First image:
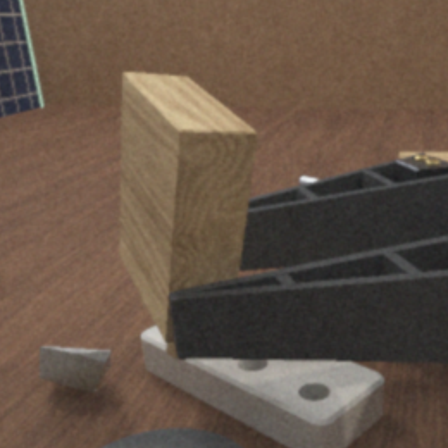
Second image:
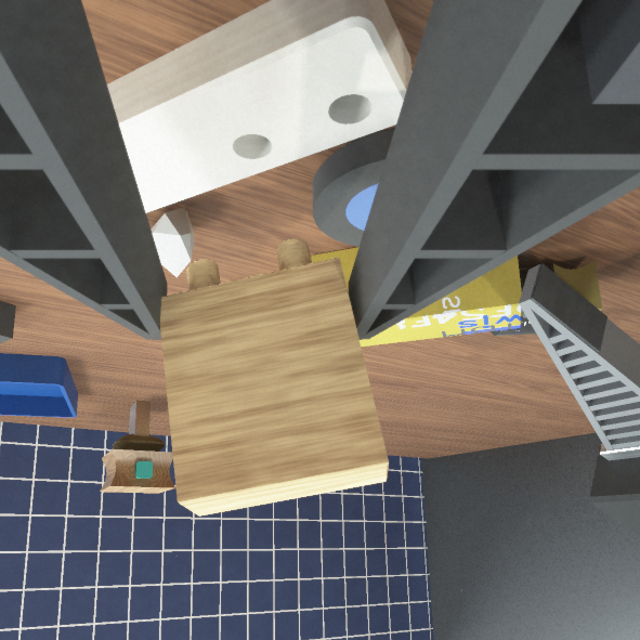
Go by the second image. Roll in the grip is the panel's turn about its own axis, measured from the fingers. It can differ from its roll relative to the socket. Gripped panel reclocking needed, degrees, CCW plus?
-10°

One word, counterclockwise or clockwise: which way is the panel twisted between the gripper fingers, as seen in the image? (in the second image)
counterclockwise

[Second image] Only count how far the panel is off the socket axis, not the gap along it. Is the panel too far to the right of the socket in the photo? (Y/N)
N

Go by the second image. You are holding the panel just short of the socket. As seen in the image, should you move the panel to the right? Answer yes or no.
Yes

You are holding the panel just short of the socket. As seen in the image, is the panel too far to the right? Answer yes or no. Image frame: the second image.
No

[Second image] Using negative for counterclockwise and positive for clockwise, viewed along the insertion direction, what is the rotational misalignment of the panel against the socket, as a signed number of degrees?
+22°

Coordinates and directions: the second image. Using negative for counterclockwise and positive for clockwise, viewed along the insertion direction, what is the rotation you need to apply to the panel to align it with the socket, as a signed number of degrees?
-22°

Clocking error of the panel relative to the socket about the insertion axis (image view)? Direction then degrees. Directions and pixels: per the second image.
CW 22 deg

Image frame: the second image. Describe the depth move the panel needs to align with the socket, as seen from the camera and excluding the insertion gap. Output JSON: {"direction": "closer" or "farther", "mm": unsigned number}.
{"direction": "closer", "mm": 30.2}

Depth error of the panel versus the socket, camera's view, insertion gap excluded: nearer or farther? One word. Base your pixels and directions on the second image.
farther

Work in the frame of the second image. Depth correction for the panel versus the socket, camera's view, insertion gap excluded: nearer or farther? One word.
nearer

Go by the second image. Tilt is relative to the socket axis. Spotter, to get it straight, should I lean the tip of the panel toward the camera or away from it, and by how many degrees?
Toward the camera, 8°

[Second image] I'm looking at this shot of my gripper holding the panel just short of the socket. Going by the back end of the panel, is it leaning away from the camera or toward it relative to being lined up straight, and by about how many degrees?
Toward the camera, 8°

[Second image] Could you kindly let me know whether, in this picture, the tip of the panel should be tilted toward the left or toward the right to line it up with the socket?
The tip should be tilted toward the right.

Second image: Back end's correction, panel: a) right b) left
b
